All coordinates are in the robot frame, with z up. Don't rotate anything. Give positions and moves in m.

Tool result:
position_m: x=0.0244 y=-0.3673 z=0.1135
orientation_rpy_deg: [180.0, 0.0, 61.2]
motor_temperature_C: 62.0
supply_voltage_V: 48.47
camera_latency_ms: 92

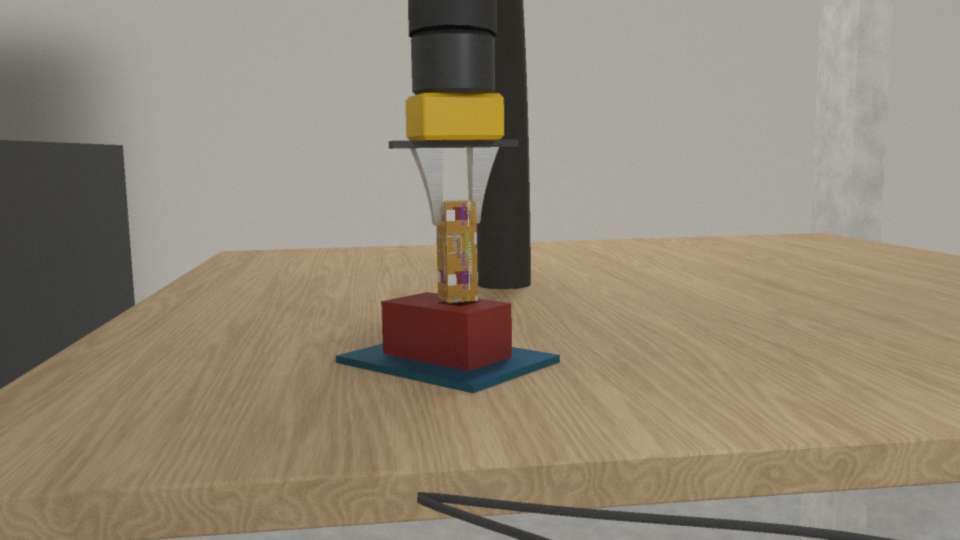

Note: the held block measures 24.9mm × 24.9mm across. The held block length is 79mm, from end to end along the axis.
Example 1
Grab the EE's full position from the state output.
x=0.0244 y=-0.3673 z=0.1135
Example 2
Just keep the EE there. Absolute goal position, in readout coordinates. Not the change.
x=0.0244 y=-0.3673 z=0.1135
